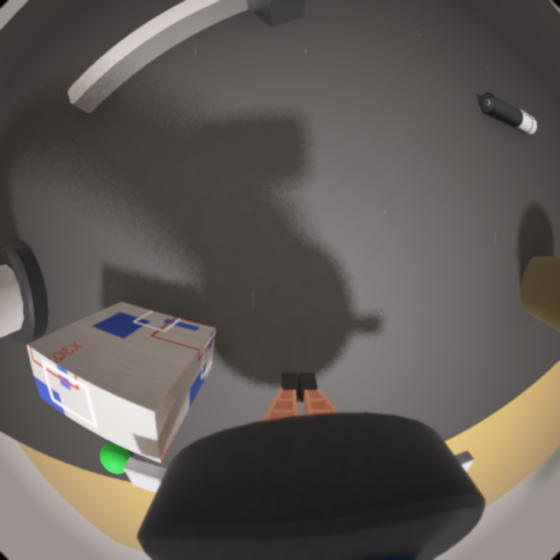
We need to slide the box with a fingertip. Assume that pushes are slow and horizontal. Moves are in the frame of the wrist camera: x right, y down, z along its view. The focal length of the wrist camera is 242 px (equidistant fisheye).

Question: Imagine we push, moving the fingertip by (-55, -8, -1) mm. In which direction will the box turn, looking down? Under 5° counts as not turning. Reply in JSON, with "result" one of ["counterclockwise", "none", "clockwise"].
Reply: {"result": "none"}
